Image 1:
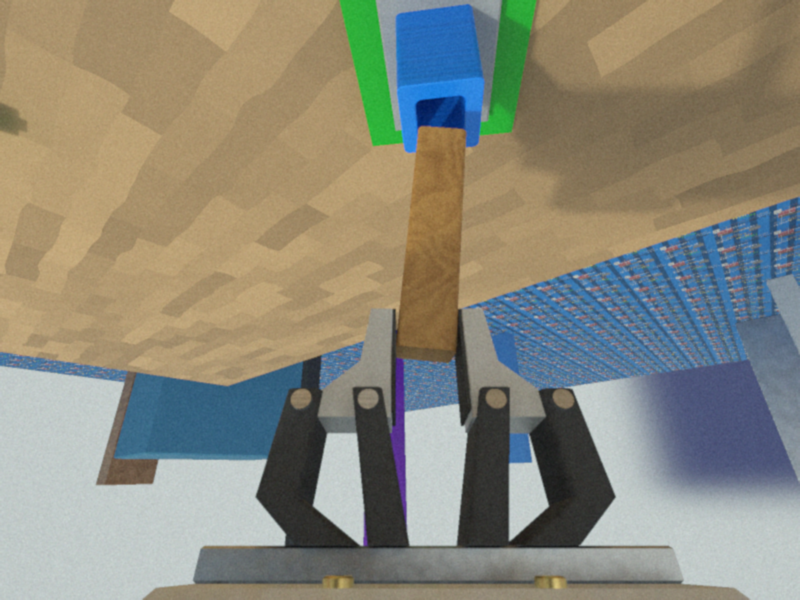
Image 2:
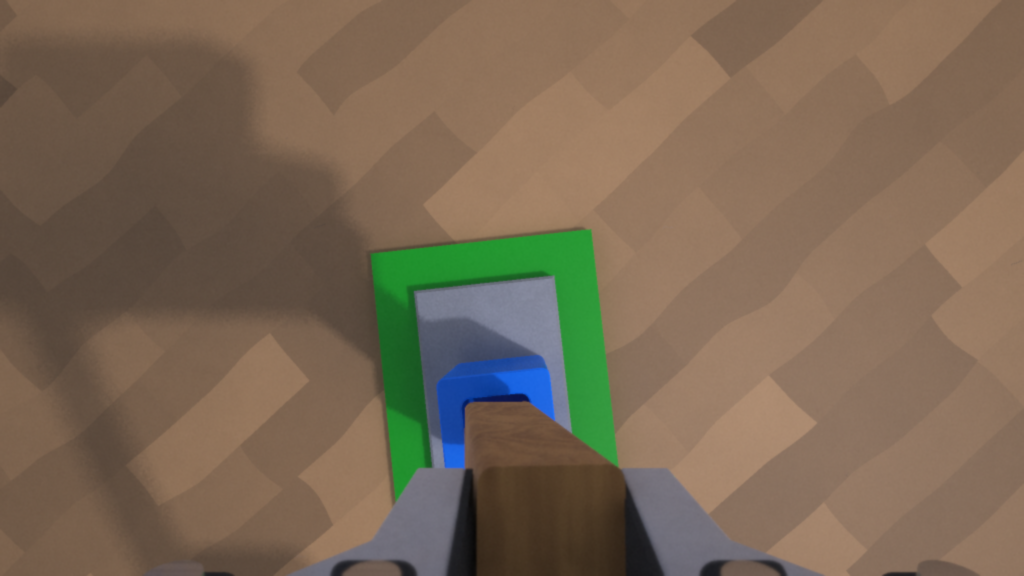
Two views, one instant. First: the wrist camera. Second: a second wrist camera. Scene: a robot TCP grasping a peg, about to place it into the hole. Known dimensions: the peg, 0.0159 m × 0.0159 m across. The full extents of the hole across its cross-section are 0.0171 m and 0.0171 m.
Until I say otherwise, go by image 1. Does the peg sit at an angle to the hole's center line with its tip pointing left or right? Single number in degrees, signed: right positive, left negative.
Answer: 7

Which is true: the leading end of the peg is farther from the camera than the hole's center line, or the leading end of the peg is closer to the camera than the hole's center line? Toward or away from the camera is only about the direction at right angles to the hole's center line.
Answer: Farther

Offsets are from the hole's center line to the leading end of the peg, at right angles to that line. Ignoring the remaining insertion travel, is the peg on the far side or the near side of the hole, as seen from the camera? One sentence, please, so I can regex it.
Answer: It is on the far side.

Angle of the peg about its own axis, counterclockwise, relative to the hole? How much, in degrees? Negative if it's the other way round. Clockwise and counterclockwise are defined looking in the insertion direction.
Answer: -6

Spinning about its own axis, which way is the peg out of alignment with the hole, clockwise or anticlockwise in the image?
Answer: It's out clockwise.

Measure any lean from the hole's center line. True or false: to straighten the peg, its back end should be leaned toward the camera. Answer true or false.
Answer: true

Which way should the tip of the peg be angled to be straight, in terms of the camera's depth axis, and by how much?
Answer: Away from the camera, 3°

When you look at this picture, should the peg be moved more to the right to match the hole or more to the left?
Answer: right

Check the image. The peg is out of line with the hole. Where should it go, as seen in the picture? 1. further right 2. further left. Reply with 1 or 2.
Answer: 1
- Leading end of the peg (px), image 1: x=440, y=145
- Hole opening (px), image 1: x=440, y=119
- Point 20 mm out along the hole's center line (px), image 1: x=444, y=162
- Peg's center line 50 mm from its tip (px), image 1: x=430, y=277
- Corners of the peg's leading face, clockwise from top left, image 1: x=418, y=125, x=467, y=129, x=460, y=163, x=416, y=159
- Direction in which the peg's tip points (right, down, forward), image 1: [0.10, -0.93, 0.35]
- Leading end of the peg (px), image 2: x=499, y=437
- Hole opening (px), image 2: x=498, y=430
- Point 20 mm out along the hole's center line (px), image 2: x=494, y=450
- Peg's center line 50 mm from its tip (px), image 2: x=525, y=489
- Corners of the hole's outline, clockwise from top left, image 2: x=460, y=399, x=528, y=392, x=536, y=461, x=467, y=468
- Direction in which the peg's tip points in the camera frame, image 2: [-0.10, 0.10, 0.99]
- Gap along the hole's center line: 11.4 mm
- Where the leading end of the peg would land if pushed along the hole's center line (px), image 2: x=501, y=427
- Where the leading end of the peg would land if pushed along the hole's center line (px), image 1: x=438, y=121

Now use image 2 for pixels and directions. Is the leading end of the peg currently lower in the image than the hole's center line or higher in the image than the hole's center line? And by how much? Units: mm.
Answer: Higher, 0.9 mm

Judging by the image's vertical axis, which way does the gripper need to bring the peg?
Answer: Down
